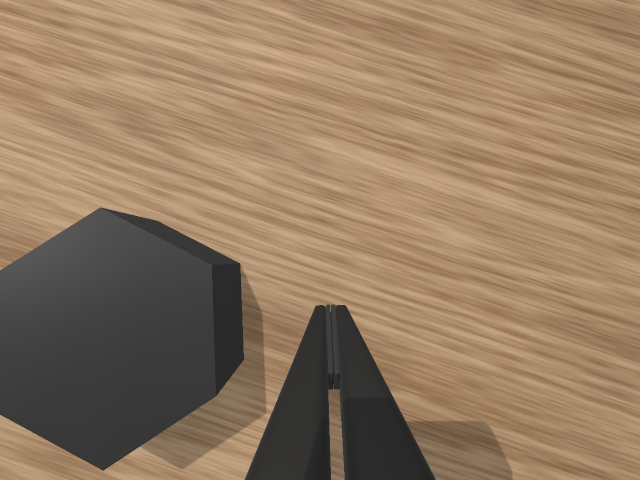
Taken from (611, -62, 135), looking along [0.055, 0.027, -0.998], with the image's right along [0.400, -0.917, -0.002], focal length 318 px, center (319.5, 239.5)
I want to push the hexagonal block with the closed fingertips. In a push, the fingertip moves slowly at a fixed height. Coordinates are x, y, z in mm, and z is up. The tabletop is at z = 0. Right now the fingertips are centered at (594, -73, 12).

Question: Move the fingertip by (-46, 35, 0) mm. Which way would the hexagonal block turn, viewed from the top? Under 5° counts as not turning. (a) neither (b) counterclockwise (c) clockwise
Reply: c
